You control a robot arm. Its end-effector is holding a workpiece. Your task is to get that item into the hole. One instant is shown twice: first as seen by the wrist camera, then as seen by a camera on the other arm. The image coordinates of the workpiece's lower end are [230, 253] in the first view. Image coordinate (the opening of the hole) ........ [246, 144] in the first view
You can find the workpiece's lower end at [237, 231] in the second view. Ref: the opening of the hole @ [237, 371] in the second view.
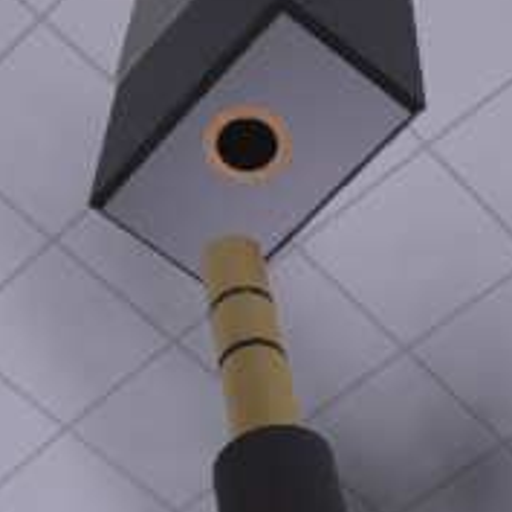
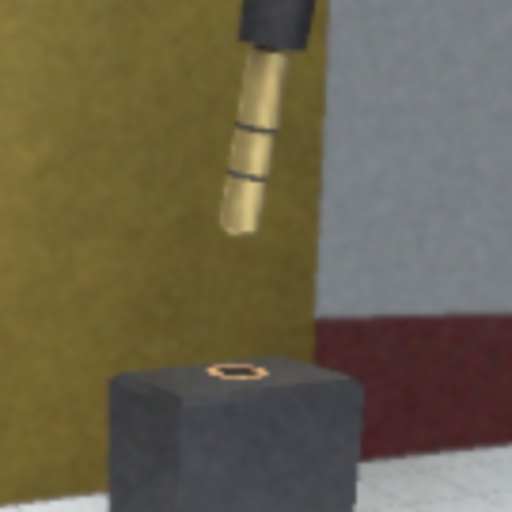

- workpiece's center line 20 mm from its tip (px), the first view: [257, 389]
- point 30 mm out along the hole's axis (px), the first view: [235, 291]
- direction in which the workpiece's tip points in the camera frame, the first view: [-0.17, -0.76, 0.62]
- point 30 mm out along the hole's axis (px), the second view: [244, 185]
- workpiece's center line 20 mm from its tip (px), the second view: [259, 108]
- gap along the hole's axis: 22.7 mm
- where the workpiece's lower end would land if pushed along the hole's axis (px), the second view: [232, 371]
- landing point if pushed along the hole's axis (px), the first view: [240, 147]
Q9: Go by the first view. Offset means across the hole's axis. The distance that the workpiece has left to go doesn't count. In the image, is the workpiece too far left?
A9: Yes
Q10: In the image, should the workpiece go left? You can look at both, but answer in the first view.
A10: No
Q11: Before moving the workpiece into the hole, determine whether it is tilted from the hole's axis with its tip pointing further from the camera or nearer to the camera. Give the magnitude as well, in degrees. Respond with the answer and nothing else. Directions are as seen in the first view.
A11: 5° nearer
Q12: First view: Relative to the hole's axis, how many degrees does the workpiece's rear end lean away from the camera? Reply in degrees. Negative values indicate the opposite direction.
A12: 5
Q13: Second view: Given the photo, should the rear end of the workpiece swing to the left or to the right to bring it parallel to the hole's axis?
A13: left
